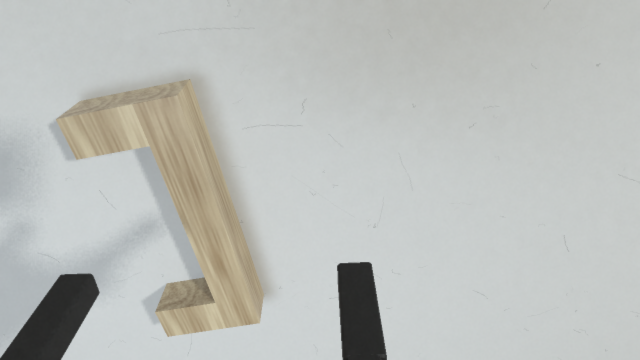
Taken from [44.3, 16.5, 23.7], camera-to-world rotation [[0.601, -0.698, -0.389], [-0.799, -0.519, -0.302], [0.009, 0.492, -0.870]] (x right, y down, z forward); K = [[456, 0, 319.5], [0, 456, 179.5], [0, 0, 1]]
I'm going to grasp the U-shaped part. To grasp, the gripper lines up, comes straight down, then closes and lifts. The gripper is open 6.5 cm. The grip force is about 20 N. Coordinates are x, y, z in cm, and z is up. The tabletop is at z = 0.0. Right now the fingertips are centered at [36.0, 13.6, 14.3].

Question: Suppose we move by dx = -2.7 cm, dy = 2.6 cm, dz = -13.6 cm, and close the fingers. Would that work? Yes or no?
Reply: No

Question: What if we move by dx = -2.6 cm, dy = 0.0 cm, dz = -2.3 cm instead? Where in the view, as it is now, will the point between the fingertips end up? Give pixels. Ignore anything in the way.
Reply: [189, 279]

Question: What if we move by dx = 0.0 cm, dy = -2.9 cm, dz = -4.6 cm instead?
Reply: [305, 229]

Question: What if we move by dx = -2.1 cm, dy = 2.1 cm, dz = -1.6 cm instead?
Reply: [131, 253]

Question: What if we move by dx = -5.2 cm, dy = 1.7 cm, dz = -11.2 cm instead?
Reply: [176, 178]

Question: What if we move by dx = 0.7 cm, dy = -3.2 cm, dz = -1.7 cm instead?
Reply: [323, 273]

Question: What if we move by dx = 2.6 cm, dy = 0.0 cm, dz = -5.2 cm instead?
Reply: [282, 130]

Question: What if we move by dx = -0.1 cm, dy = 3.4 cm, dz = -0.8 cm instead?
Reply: [107, 202]

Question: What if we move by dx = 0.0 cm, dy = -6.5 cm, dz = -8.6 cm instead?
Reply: [369, 217]
